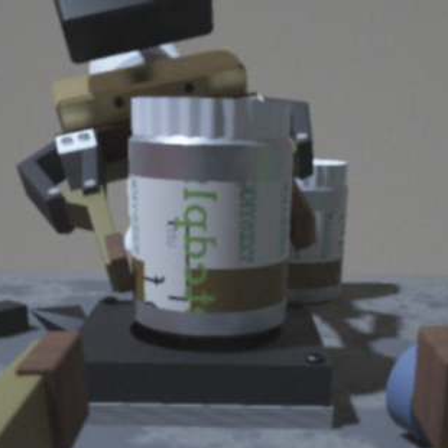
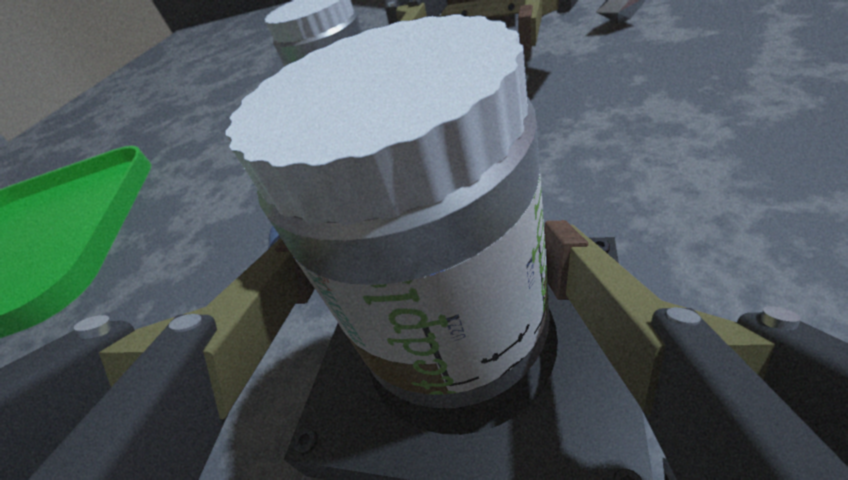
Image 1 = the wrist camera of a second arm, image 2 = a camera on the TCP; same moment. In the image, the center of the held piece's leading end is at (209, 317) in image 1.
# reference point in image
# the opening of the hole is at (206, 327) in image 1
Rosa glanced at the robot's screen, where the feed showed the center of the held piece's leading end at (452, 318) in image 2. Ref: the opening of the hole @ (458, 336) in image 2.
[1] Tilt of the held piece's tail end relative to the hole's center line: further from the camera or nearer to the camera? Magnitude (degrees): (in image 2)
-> 0°
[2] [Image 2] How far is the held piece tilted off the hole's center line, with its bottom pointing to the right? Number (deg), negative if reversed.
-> 0
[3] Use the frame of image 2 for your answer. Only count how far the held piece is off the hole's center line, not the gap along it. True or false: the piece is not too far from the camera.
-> False
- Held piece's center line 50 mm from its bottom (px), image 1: (211, 188)
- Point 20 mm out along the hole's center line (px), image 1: (206, 279)
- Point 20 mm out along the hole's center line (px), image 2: (445, 299)
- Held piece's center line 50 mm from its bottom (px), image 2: (411, 199)
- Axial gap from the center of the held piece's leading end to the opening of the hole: 5.2 mm
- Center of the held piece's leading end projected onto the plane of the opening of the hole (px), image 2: (455, 327)
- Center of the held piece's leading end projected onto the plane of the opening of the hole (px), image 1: (209, 330)
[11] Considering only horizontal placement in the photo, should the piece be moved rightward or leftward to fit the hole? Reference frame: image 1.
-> It should be moved leftward.
